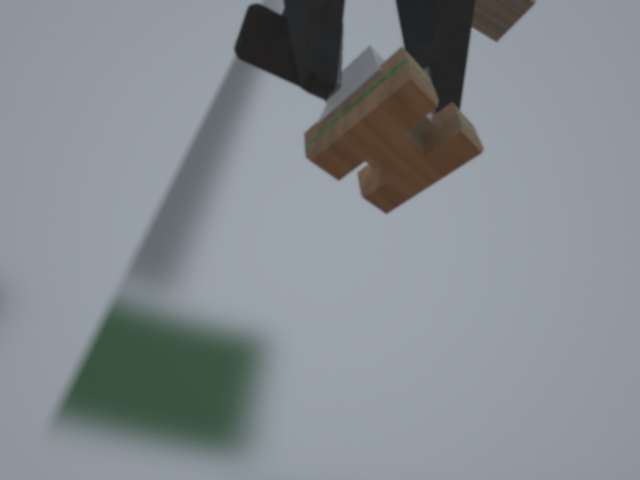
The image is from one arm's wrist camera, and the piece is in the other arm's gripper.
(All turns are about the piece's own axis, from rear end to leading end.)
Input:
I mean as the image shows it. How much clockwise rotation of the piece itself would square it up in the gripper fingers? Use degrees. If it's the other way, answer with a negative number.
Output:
-18
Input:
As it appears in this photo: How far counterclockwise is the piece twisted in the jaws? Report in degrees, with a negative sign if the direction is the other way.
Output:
-18
